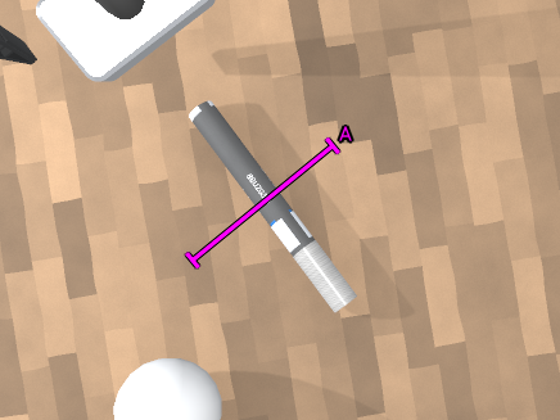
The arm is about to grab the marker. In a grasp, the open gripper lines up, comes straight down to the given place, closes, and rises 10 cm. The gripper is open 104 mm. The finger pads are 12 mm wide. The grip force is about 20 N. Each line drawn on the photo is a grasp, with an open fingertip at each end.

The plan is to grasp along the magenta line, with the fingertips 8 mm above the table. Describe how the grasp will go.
It's held firmly, and lifts cleanly.
